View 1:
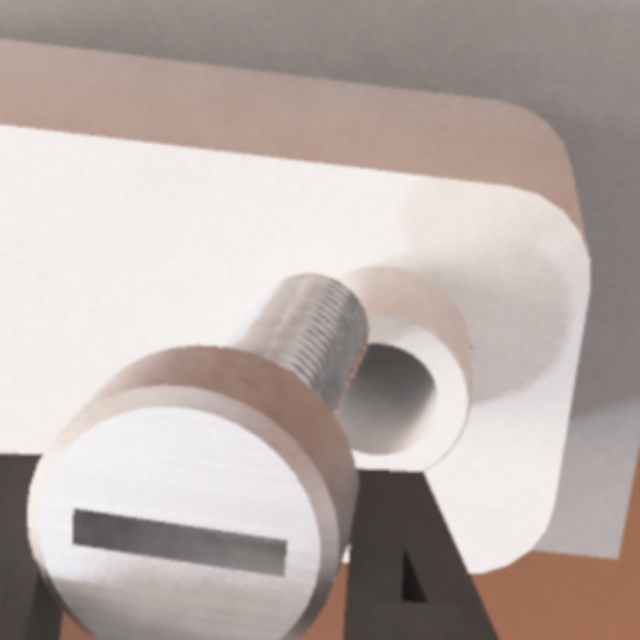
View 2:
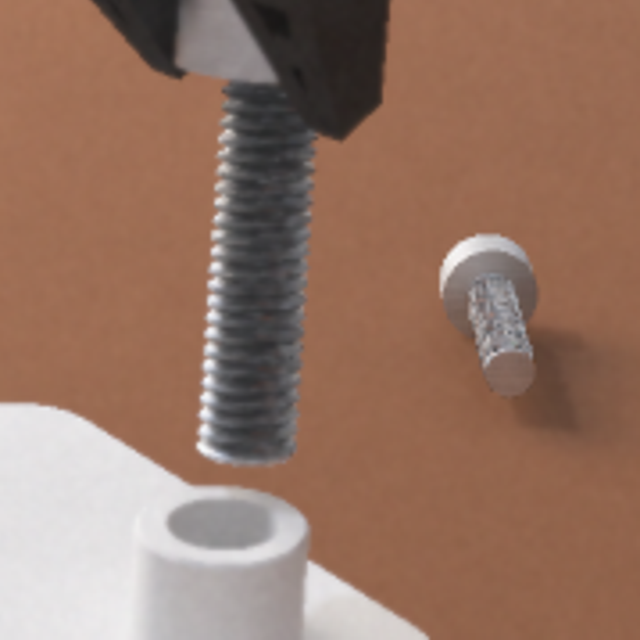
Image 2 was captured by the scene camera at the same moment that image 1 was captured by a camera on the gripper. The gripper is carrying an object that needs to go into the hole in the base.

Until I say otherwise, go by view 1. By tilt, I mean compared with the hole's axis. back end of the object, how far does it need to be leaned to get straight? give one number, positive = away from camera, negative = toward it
+5.3°
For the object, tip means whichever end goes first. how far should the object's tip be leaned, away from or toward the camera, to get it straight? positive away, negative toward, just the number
-5.3°
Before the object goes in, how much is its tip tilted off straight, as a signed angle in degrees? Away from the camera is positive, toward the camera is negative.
+5.3°
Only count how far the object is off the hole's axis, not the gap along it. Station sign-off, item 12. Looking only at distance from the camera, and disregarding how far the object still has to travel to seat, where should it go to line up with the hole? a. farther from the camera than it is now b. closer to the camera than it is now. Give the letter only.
a
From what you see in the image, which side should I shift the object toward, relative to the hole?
The right
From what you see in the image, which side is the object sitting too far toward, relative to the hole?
The left
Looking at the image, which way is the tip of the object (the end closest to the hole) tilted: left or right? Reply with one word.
right
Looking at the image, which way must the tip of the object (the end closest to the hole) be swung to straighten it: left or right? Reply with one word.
left
